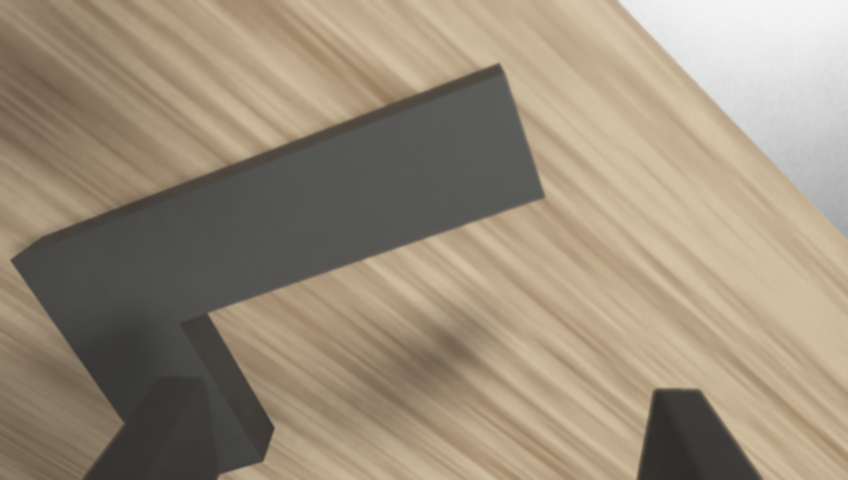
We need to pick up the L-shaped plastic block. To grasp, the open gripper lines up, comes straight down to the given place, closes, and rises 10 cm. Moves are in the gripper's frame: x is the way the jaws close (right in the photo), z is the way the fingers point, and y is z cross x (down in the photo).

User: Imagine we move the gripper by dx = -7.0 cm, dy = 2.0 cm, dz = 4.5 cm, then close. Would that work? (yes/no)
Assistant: yes
